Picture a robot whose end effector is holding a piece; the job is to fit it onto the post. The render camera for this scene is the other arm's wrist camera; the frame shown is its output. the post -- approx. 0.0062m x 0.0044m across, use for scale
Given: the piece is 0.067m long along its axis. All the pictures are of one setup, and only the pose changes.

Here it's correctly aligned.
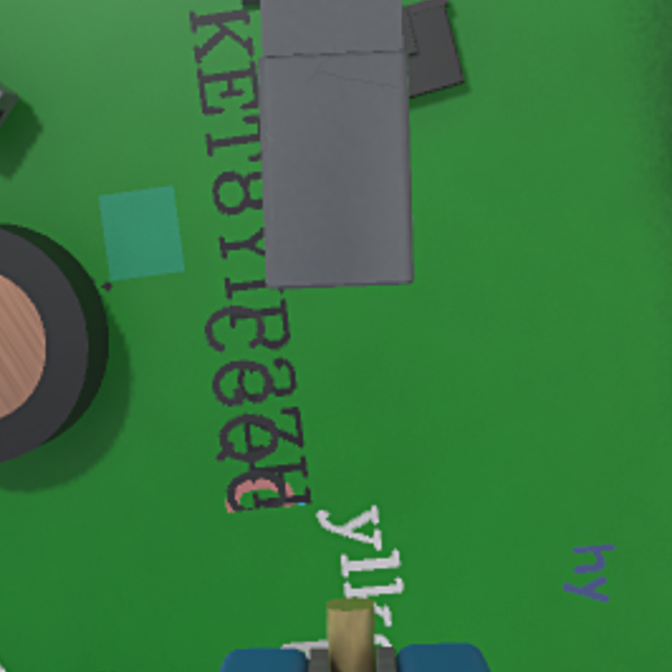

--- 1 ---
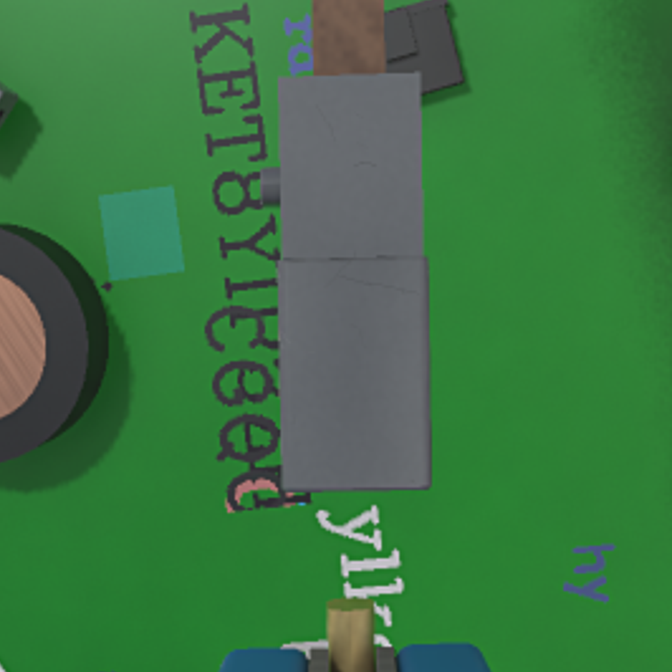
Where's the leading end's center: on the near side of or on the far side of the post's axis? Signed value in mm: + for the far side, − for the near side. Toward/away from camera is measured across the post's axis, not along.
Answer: -4.4
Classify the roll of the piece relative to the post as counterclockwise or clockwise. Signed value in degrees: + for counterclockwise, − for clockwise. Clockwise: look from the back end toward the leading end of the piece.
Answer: 0
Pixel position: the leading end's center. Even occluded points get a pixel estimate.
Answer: (356, 485)
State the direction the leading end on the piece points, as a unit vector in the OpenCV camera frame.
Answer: [0.02, 1.00, 0.07]

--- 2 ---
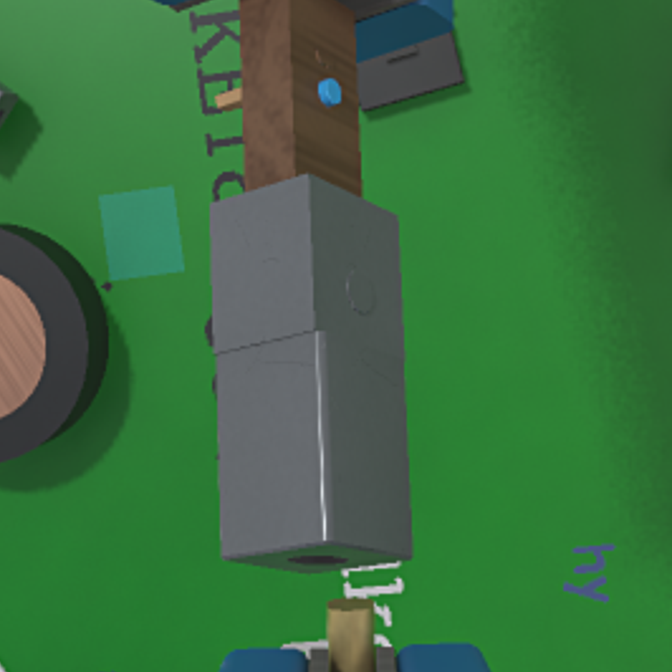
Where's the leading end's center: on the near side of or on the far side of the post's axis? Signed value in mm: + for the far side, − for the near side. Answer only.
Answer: 3.3
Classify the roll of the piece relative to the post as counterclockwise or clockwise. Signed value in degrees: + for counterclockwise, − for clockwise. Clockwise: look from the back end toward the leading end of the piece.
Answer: -34
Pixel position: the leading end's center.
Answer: (318, 560)
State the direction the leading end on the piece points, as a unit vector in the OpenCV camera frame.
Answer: [0.03, 0.98, -0.20]

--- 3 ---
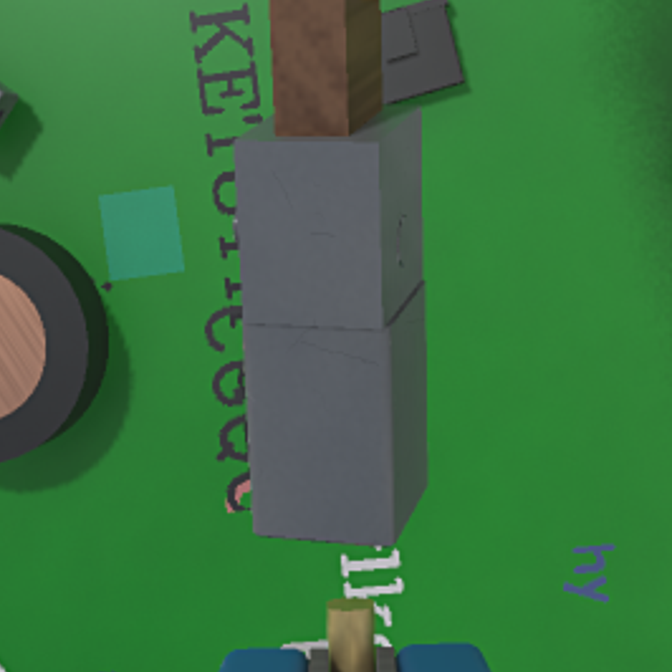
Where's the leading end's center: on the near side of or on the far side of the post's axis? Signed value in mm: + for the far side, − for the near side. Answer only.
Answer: -3.3
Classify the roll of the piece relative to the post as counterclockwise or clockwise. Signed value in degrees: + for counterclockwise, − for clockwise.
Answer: -15
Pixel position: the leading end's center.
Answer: (342, 510)
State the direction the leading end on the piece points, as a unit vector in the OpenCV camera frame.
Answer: [0.05, 0.92, 0.38]

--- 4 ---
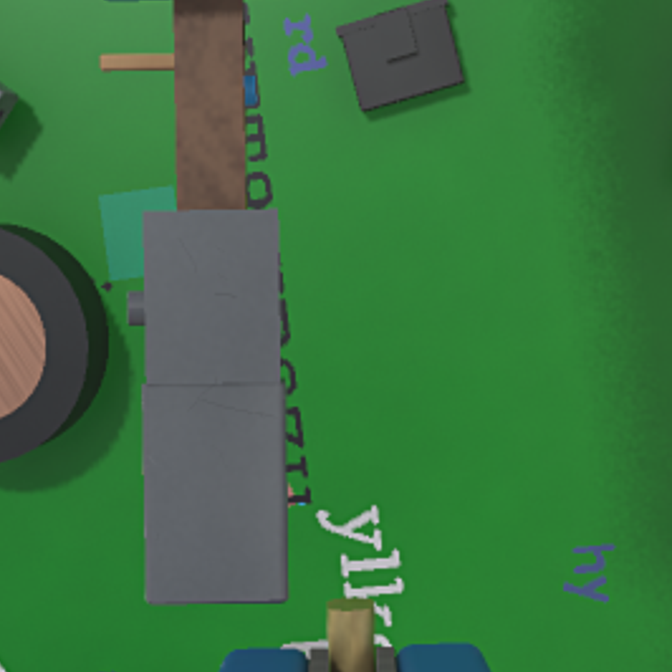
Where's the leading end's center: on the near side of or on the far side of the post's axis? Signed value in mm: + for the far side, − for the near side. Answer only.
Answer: 1.5
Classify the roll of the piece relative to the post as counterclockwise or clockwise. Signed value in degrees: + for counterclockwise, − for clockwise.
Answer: 2
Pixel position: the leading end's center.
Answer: (219, 592)
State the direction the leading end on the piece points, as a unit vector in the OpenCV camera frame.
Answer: [0.01, 1.00, 0.08]

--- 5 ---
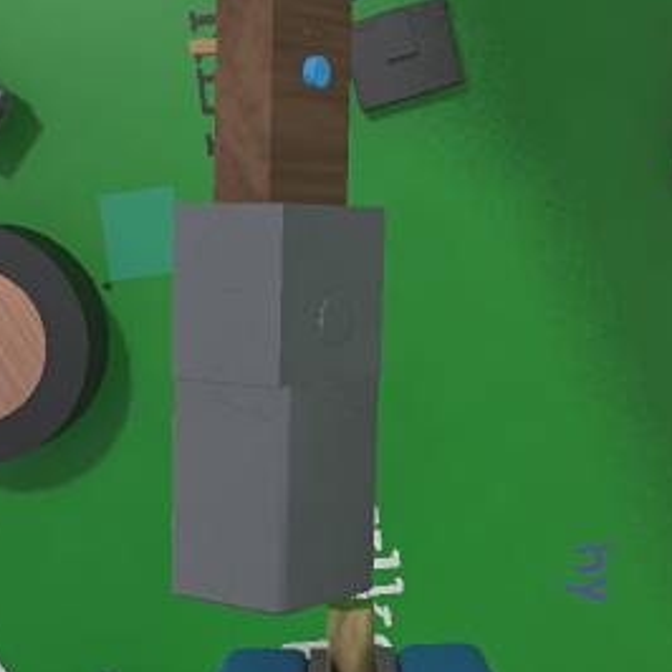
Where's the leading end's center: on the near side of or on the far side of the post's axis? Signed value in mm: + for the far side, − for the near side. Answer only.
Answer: -2.9
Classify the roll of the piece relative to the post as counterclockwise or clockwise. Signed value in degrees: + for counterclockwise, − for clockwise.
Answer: -35
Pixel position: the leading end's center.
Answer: (273, 593)
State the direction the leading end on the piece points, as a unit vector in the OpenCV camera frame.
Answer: [-0.02, 0.99, 0.14]

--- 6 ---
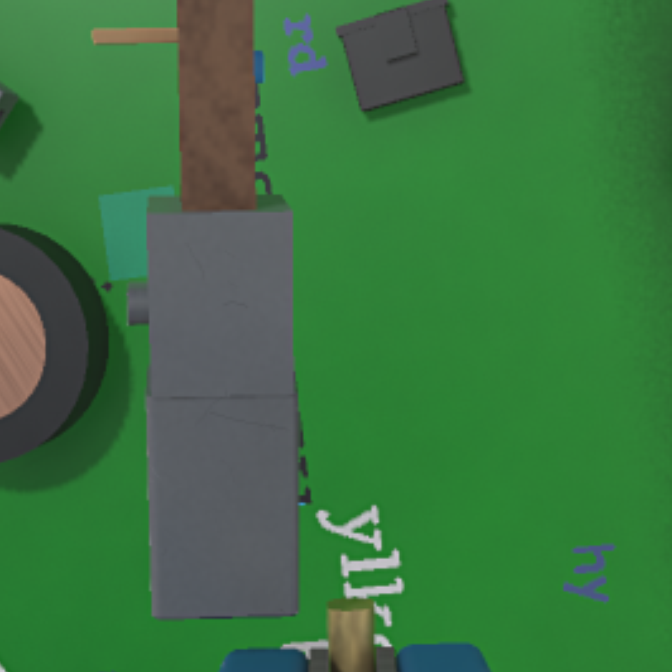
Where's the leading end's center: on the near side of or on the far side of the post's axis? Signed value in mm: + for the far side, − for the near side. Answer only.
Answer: -4.0
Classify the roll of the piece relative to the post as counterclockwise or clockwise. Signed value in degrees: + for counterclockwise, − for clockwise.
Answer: 5
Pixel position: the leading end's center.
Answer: (223, 592)
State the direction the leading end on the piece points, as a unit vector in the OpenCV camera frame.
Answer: [0.01, 0.97, 0.25]

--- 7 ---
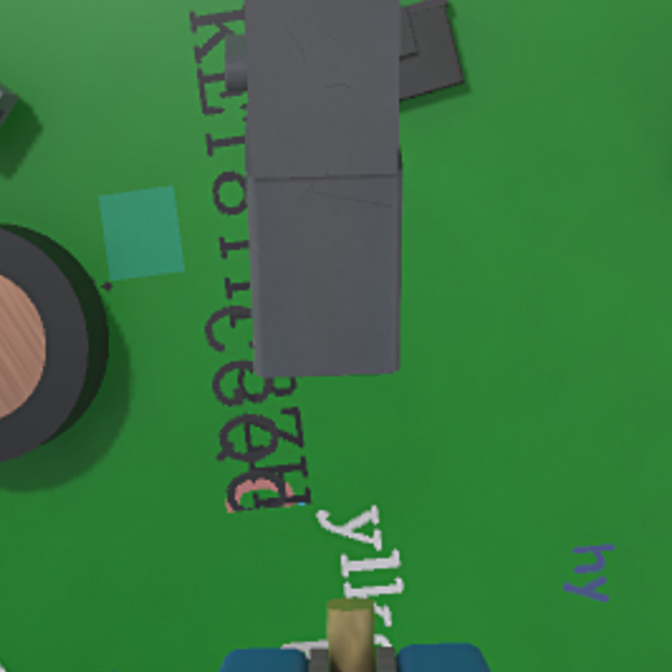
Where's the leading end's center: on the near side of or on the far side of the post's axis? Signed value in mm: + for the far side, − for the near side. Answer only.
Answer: 0.9
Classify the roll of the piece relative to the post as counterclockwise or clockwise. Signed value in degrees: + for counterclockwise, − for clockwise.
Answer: 2
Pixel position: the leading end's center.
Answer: (324, 334)
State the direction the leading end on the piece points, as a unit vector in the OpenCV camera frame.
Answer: [0.04, 0.81, 0.59]
